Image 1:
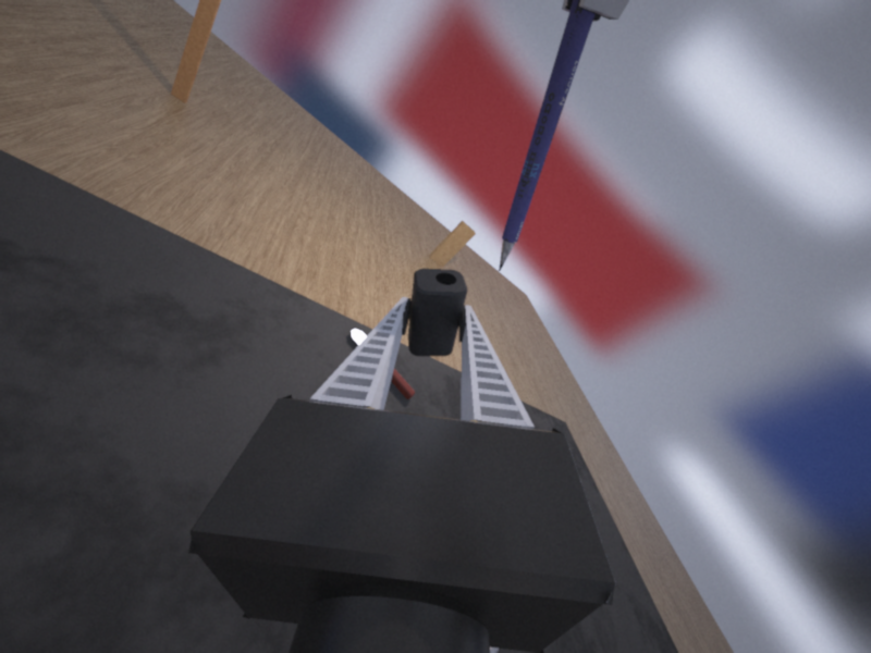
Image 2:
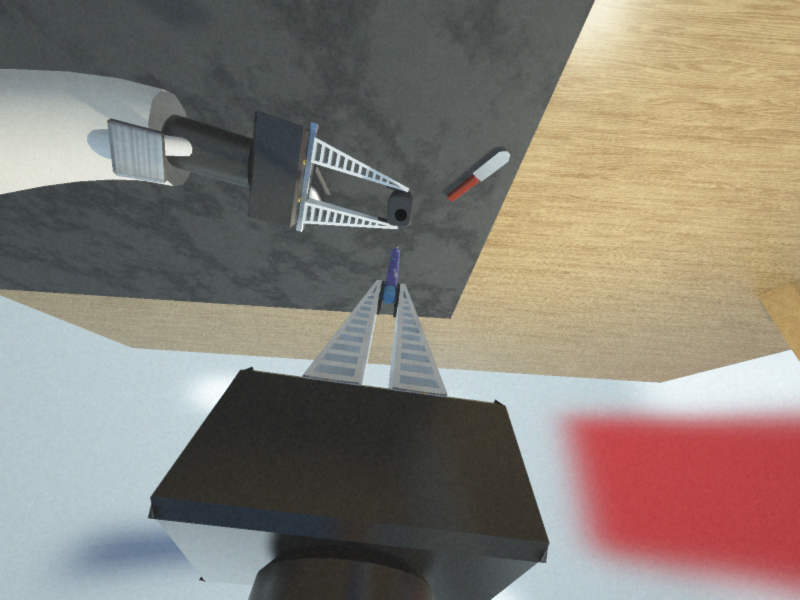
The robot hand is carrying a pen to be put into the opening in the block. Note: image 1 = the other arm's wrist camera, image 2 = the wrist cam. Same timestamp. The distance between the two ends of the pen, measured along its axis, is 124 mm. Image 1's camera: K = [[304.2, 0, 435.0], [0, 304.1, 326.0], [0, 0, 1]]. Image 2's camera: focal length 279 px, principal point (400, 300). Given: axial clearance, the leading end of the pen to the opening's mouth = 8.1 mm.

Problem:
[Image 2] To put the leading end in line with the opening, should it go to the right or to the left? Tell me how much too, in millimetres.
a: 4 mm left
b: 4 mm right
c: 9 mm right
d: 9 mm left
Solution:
b
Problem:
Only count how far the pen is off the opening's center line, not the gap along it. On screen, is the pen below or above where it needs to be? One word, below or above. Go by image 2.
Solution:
below
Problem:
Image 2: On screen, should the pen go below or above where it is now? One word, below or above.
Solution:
above
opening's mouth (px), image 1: (446, 278)
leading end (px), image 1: (499, 270)
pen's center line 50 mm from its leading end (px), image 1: (528, 180)
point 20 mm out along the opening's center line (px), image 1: (451, 248)
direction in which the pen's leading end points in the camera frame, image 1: [-0.13, 0.72, 0.68]
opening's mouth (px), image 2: (400, 215)
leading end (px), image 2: (396, 246)
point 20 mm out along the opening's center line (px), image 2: (400, 218)
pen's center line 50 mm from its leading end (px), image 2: (394, 261)
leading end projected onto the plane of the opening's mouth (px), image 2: (396, 244)
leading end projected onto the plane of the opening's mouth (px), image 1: (495, 282)
